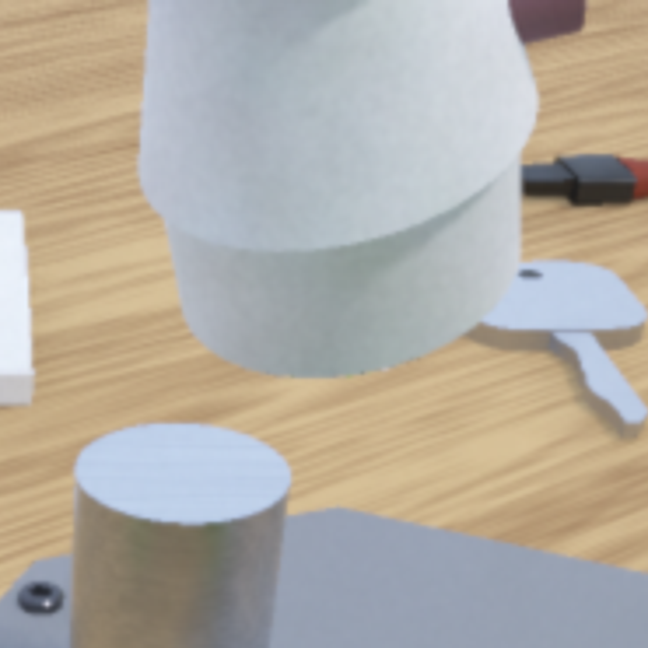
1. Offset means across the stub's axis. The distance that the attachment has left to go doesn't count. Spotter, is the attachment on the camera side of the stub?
Yes

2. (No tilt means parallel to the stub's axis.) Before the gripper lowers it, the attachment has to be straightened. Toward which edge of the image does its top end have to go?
Right

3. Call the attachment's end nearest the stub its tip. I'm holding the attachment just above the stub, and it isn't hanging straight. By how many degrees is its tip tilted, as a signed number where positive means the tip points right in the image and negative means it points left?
12°

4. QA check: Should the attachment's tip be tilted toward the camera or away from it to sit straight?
The tip should be tilted 16° toward the camera.

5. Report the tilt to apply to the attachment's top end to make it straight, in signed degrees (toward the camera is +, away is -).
-16°

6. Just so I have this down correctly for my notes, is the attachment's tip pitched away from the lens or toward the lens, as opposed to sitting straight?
Away

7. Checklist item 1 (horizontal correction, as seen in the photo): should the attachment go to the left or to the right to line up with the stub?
Left

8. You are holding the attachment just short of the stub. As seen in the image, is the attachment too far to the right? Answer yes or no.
Yes

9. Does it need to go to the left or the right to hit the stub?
left
